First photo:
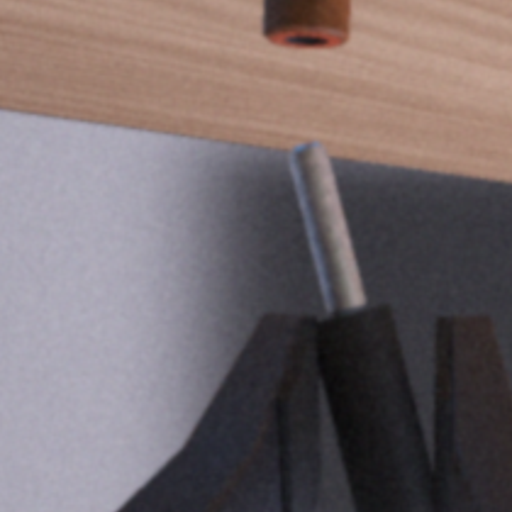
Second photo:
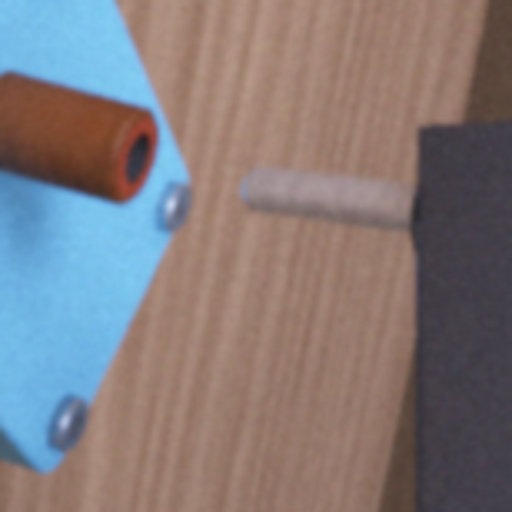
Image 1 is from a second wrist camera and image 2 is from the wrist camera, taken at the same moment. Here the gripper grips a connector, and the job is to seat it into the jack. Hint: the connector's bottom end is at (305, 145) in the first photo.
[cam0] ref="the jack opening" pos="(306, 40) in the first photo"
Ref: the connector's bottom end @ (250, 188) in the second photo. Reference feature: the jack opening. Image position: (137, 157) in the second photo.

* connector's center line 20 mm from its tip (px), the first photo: (353, 332)
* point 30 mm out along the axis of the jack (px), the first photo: (302, 330)
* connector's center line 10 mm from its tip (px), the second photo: (350, 201)
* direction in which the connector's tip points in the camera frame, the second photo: [-0.91, -0.08, 0.41]
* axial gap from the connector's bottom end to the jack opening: 10.9 mm
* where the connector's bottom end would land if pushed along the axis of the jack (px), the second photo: (137, 156)
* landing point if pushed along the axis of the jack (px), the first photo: (306, 40)

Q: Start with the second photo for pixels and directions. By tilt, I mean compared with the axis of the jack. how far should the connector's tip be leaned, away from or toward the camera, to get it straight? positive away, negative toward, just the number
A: -13.5°

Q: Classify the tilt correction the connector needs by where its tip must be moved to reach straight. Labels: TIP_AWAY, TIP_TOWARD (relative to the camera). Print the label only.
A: TIP_TOWARD
